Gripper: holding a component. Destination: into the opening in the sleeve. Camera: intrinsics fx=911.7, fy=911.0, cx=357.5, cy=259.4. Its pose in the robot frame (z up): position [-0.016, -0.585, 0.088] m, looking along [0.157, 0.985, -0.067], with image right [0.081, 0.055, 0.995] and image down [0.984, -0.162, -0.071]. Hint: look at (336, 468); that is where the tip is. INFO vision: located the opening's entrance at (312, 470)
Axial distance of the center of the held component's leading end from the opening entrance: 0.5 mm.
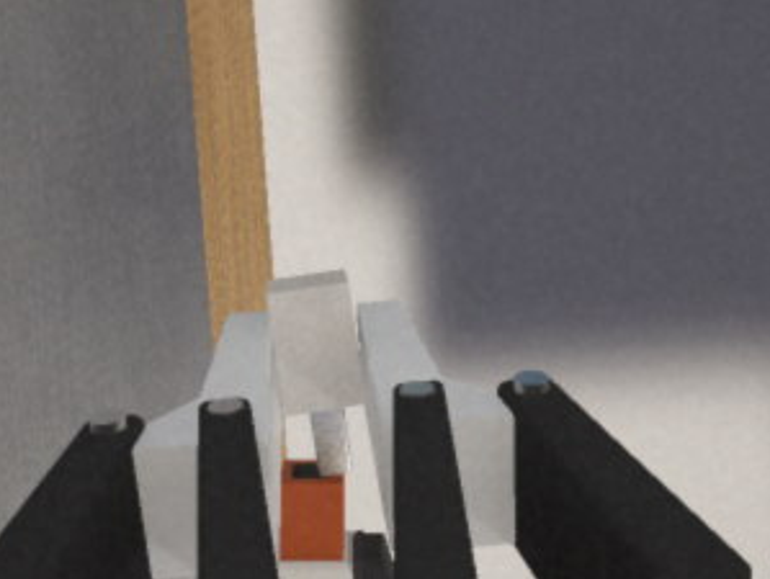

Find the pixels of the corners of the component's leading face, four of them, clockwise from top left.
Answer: (318, 465), (352, 460), (353, 472), (319, 478)
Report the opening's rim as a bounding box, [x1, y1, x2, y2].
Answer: [291, 463, 332, 478]
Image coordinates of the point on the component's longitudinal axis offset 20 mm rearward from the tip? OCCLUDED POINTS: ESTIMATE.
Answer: (319, 361)
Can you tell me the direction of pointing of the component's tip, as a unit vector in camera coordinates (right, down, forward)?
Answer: [0.14, 0.98, 0.14]
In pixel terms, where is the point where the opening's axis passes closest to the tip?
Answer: (312, 467)
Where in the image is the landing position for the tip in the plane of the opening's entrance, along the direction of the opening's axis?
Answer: (336, 471)
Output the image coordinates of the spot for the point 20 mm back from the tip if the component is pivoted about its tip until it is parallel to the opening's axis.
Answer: (334, 360)
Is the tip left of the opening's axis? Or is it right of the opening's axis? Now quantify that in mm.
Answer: 4.3 mm right
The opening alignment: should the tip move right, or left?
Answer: Left
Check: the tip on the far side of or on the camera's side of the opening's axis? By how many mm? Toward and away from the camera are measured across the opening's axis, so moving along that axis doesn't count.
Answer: 0.8 mm to the camera's side
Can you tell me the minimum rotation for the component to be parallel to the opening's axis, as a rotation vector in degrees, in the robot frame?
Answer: [0, 7, 0]
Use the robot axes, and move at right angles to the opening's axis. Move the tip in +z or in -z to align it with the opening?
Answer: -z
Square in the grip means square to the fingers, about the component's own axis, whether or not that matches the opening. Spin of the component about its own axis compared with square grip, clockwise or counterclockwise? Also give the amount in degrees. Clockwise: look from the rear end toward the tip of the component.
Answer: Unclear from this view: probably between 6° clockwise and 29° counterclockwise. A closer look or another angle would help.
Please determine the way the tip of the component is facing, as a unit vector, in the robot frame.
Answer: [1.00, -0.01, 0.06]
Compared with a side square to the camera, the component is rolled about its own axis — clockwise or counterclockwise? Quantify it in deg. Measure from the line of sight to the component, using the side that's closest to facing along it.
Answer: Can't tell exactly from this view: somewhere between 6° clockwise and 29° counterclockwise. I'd look again from closer, or from another side.
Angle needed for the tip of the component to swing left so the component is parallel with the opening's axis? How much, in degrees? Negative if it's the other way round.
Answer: 7
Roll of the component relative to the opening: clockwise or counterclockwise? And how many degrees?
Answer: Unclear from this view: somewhere between 13° clockwise and 23° counterclockwise. I'd look again from closer, or from another side.
